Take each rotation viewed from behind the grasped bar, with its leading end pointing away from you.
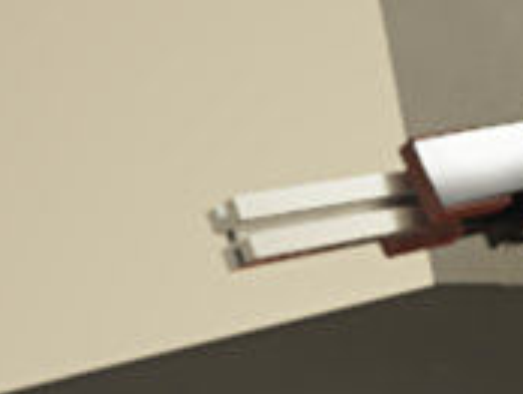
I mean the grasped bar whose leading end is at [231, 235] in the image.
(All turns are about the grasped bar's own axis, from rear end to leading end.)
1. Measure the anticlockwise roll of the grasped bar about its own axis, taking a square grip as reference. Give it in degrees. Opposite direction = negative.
8
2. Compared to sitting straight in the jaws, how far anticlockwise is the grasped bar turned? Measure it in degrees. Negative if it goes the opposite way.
8
